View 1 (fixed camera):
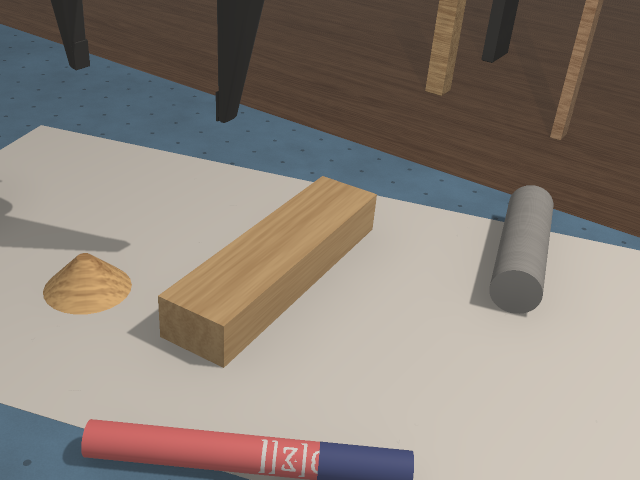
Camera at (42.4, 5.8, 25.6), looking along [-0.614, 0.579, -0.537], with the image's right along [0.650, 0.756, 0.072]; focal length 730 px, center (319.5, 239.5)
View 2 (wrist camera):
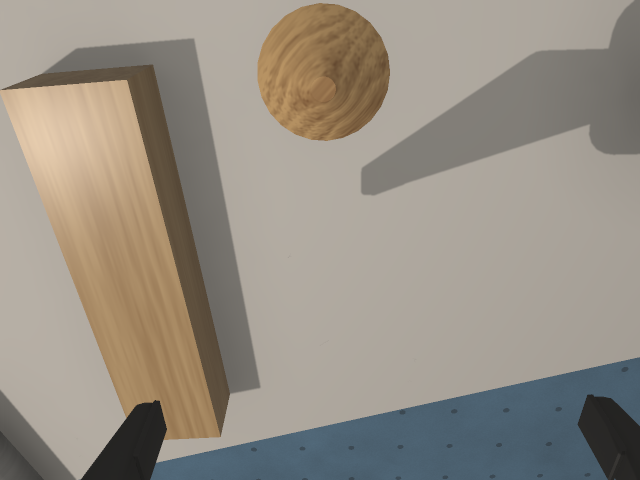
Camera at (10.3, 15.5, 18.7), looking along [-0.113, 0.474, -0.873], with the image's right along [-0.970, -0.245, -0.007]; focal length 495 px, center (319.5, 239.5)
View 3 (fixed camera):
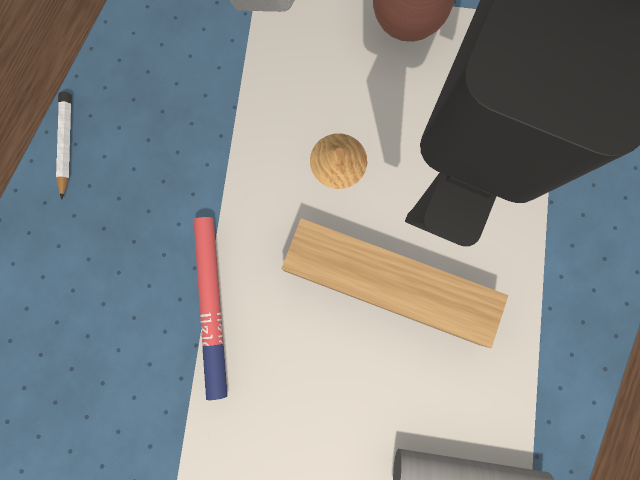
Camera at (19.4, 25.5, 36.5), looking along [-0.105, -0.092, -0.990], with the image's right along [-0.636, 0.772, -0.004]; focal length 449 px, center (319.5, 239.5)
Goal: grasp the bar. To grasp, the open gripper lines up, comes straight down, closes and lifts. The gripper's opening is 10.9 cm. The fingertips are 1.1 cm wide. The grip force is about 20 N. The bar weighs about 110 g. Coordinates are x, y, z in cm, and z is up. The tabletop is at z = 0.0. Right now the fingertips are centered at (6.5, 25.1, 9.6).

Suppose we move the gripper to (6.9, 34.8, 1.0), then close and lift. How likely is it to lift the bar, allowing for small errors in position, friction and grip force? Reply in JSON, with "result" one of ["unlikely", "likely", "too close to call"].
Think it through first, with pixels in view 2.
Open fingertips: (185, 407) and (400, 405)
Their height above the table: 1.0 cm
Way in: a finger hits the bar at (177, 438).
Answer: {"result": "unlikely"}

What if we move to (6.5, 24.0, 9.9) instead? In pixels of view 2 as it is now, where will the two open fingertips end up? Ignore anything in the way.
(165, 391) and (610, 385)

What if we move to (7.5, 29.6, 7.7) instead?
(137, 454) and (462, 450)
